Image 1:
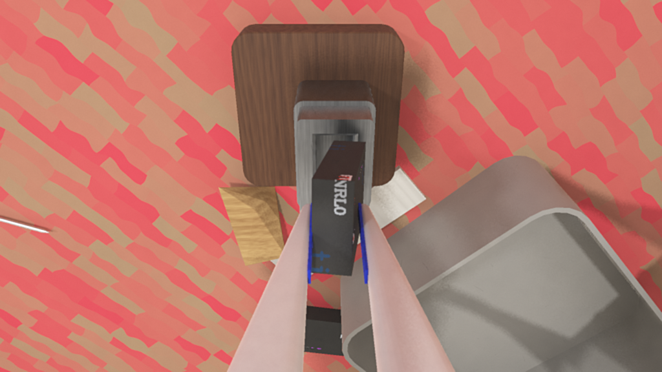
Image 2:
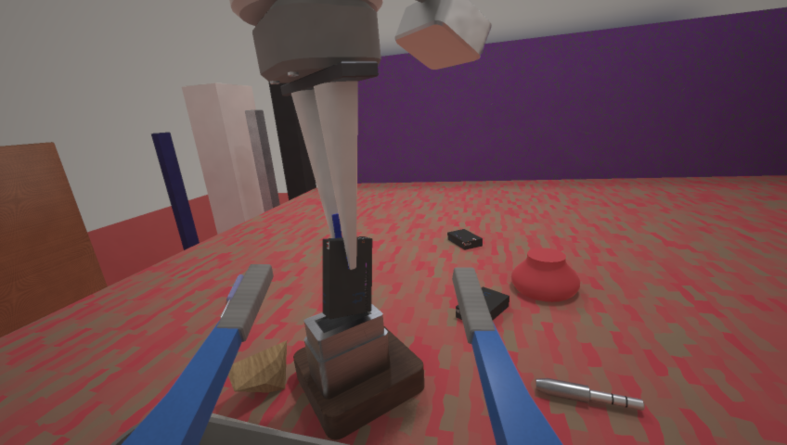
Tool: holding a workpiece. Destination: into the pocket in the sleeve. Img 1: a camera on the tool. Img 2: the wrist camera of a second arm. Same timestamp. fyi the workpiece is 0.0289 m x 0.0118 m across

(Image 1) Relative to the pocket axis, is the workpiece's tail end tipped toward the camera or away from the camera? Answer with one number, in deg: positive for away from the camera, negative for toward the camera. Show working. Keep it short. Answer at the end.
Tip at (348, 178)
30 mm back along its center line: (339, 206)
If it were straight, that would be at (352, 223)
The difference has a component of 15.8 px toward the camera
At about 2.63 px/mm, that's 15.8 / 2.63 = 6.0 mm
Its tail end leans asin(6.0 / 30) = 12° that way, so its tip points away from the camera
Answer: -12

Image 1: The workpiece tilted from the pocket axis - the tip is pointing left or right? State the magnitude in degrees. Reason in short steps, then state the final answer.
Tip at (348, 178)
30 mm back along its center line: (339, 206)
If it were straight, that would be at (352, 223)
The difference has a component of 12.0 px left
At about 3.14 px/mm, that's 12.0 / 3.14 = 3.8 mm
Its tail end leans asin(3.8 / 30) = 7° that way, so its tip points right
Answer: Right, 7°

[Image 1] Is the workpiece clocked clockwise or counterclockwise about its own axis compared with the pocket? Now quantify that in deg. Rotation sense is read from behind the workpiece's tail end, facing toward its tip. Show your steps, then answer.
Across its tip, its midline runs from (333, 177) to (364, 179)
Matched to the pocket, that would run from (333, 177) to (364, 179)
So it's rolled about 0°
Answer: 0°

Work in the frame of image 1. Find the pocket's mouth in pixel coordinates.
(334, 174)

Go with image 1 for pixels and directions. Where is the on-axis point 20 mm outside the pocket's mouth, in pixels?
(335, 201)

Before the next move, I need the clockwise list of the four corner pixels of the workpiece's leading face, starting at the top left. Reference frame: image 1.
(333, 140), (365, 141), (362, 215), (332, 213)

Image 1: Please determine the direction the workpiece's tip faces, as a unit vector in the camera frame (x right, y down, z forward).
[0.14, -0.31, 0.94]

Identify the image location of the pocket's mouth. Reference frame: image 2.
(343, 317)

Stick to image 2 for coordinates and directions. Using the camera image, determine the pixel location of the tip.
(347, 312)

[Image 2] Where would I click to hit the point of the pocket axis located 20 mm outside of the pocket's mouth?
(339, 290)

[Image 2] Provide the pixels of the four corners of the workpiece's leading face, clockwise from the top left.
(322, 313), (363, 306), (371, 311), (329, 319)

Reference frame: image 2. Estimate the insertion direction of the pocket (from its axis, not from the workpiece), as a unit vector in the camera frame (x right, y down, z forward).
[0.07, 0.95, 0.31]

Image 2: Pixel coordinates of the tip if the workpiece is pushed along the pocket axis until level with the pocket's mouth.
(348, 319)

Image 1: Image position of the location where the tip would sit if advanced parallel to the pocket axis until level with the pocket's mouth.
(348, 171)

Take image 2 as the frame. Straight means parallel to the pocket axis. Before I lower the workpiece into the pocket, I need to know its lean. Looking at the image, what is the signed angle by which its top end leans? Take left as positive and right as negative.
-7°

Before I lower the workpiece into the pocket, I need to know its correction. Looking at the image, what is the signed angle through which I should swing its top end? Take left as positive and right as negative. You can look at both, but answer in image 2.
7°
